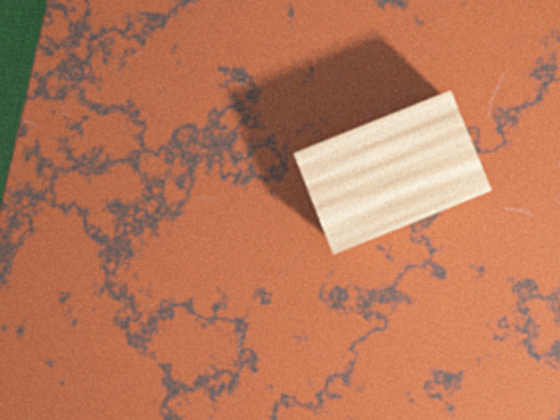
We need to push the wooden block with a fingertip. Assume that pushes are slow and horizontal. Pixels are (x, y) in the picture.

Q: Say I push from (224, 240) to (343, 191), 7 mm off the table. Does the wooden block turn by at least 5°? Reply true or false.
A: false
